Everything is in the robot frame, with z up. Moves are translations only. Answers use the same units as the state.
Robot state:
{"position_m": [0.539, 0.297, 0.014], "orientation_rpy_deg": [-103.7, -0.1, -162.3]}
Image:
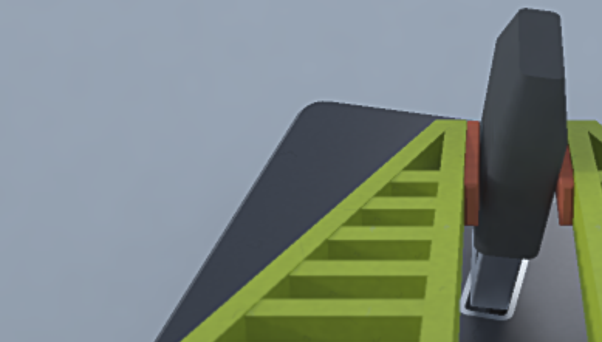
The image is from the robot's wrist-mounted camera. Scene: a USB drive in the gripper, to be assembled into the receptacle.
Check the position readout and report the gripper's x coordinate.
0.539
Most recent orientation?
[-103.7, -0.1, -162.3]
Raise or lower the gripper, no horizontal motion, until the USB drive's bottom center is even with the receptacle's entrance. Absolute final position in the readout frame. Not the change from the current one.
[0.539, 0.297, 0.013]
